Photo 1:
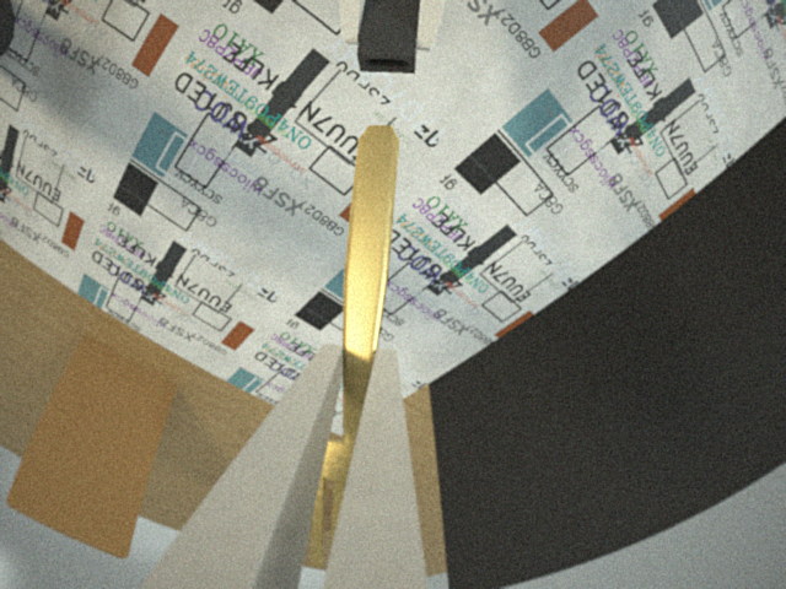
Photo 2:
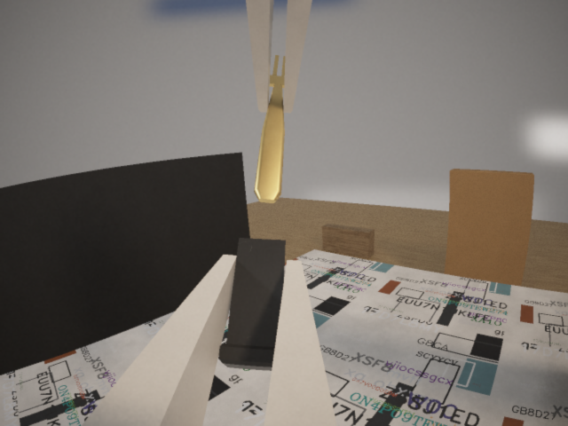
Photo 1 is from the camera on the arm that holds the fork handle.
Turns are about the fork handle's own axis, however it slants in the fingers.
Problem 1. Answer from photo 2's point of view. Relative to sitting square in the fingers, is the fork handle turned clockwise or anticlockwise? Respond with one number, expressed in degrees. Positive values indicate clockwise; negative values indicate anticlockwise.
7

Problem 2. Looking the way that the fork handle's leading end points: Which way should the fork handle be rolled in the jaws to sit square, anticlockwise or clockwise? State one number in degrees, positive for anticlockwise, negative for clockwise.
-7

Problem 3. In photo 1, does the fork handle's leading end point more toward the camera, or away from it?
Away

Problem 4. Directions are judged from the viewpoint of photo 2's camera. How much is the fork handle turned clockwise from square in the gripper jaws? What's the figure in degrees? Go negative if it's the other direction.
7
